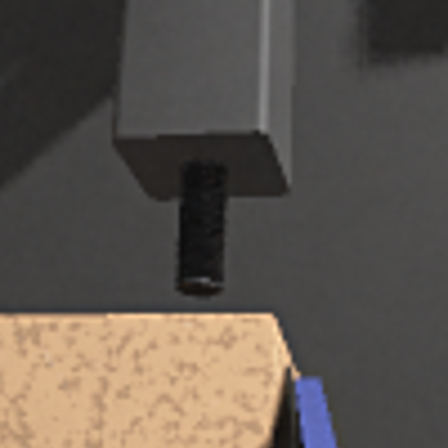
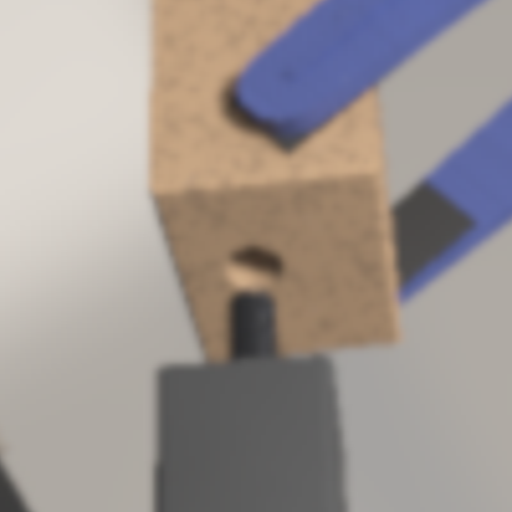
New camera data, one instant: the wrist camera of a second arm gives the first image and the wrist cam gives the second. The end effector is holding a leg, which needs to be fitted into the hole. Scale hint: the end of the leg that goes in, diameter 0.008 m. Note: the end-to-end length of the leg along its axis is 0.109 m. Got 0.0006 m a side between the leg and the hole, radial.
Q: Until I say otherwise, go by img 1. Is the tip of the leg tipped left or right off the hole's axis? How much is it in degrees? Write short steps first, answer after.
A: Tip at (199, 290)
30 mm back along its center line: (207, 124)
If it were straight, that would be at (207, 124)
The difference has a component of 0.0 px left
At about 5.86 px/mm, that's 0.0 / 5.86 = 0.0 mm
Its rear end leans asin(0.0 / 30) = 0° that way
Answer: 0 deg
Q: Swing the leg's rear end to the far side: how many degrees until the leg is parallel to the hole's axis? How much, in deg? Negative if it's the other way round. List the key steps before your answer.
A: Tip at (199, 290)
30 mm back along its center line: (207, 124)
If it were straight, that would be at (207, 124)
The difference has a component of 0.0 px to the far side
At about 2.63 px/mm, that's 0.0 / 2.63 = 0.0 mm
Its rear end leans asin(0.0 / 30) = 0° that way
Answer: 0
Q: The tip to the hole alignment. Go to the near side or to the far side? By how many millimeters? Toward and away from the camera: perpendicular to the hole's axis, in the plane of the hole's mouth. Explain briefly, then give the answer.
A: Img 1: tip at (199, 290), hole at (173, 355)
Img 2: tip at (252, 303), hole at (254, 267)
Let g be the gap along the axis, d the offset away from img 1's camera, and s the offset to the right in img 1
s ≈ 3.7 mm
In img 1 it looks 10.9 mm out along the axis: 0.96 g - 0.26 d = 10.9
In img 2 it looks -0.6 mm across the axis (right is positive): -0.93 d - 0.36 s = -0.6
Solving: g = 11.1 mm, d = -0.8 mm
Answer: 0.8 mm to the far side
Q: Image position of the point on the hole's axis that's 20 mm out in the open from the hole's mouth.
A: (179, 239)
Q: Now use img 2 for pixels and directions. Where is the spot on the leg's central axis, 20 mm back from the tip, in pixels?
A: (254, 403)
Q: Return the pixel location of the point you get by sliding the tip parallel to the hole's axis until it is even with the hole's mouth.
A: (250, 252)
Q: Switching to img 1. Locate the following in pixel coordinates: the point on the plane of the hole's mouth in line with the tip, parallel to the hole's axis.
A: (195, 355)
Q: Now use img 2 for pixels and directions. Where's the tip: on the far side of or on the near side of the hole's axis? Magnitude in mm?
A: 3.7 mm to the near side
